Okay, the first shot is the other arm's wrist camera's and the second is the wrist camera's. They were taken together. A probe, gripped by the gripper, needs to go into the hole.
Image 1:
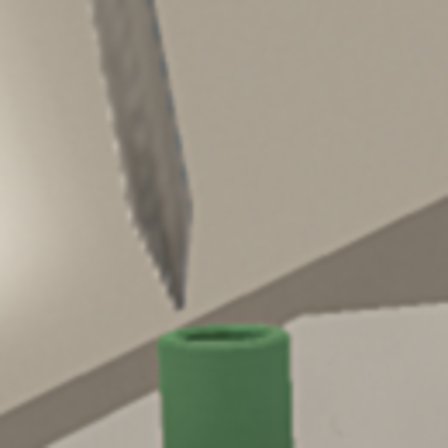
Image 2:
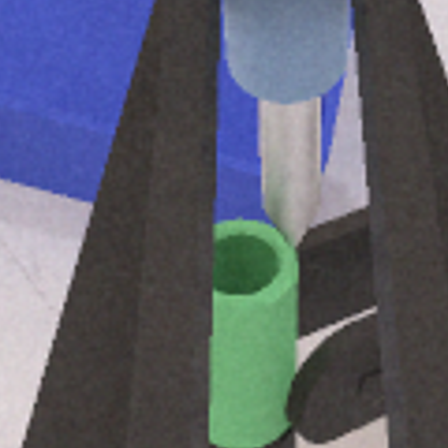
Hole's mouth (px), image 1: [223, 333]
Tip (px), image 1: [179, 310]
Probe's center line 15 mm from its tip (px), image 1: [147, 138]
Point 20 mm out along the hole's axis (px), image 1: [214, 105]
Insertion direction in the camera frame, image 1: [0.04, 0.98, 0.21]
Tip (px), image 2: [292, 245]
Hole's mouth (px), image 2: [239, 261]
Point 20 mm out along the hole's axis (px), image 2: [236, 121]
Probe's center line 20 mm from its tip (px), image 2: [289, 137]
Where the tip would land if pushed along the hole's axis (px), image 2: [292, 263]
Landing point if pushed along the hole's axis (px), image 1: [181, 342]
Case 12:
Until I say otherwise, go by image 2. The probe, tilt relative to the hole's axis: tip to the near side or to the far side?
Far side
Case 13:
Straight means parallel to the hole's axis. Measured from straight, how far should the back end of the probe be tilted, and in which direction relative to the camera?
12°, away from the camera
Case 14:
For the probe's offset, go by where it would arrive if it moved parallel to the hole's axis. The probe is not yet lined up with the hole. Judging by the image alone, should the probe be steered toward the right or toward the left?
Toward the left
